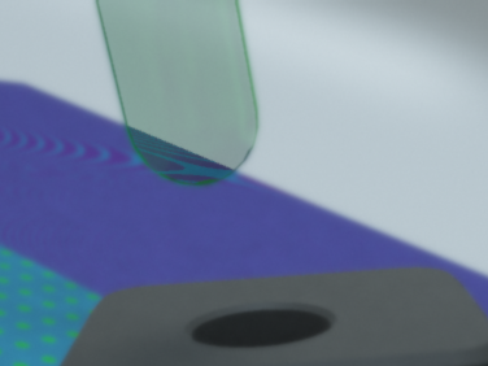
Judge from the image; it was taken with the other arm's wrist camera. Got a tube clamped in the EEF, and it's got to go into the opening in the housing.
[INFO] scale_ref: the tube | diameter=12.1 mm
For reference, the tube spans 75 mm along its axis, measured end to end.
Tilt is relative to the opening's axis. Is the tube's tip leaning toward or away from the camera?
It's leaning away from the camera.

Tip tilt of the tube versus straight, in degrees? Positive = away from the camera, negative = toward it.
+3°

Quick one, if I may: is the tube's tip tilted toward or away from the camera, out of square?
Away

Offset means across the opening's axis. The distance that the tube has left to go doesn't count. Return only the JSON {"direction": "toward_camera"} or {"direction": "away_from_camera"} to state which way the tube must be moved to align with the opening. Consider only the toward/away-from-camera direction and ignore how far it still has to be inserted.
{"direction": "toward_camera"}

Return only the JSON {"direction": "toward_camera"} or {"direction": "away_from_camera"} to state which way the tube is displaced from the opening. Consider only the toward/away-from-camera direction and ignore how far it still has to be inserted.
{"direction": "away_from_camera"}

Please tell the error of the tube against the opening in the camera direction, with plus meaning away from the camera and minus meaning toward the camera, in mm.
+1.9 mm

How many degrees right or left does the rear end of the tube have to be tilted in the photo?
6° right.

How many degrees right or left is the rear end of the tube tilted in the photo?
6° left.

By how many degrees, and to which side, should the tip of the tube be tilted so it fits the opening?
6° to the left

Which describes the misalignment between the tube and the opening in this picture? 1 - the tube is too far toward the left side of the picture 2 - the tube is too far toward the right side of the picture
1
